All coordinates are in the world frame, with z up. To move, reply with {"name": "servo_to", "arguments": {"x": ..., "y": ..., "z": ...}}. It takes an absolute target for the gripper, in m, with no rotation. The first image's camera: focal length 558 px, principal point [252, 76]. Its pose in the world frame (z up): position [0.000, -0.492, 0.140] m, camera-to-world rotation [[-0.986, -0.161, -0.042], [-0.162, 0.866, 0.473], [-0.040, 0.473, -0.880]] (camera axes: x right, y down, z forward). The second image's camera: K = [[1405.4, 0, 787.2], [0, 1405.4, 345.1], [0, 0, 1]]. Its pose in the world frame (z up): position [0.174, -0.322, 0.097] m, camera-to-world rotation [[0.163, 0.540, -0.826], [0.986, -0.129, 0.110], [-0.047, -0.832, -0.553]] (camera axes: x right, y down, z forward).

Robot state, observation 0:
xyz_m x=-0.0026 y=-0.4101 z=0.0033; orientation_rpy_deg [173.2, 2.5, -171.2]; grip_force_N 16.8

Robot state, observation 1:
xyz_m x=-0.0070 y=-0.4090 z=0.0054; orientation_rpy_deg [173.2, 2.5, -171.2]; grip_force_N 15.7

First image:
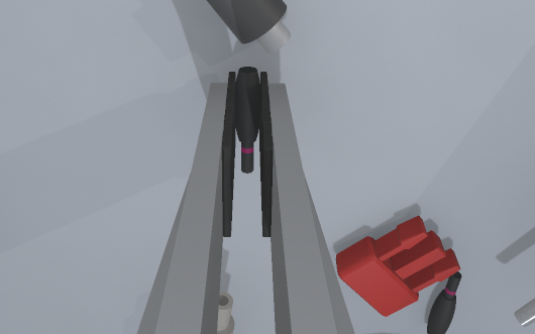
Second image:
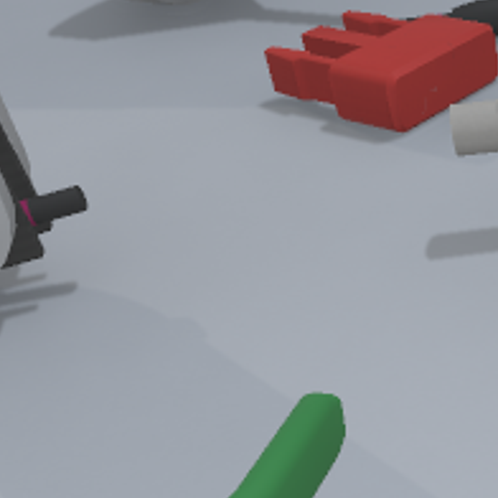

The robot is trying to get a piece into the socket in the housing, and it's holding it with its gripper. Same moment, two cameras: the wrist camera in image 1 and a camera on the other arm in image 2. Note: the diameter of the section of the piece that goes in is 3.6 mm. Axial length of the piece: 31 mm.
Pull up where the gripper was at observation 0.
x=-0.0026 y=-0.4101 z=0.0033
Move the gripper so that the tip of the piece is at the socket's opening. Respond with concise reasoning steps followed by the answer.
Now at x=-0.0070 y=-0.4090 z=0.0054
Move by x=-0.0001 y=0.0506 z=0.0038
x: -0.0070 - 0.0001 = -0.0071
y: -0.4090 + 0.0506 = -0.3584
z: 0.0054 + 0.0038 = 0.0092
Final answer: {"name": "servo_to", "arguments": {"x": -0.0071, "y": -0.3584, "z": 0.0092}}
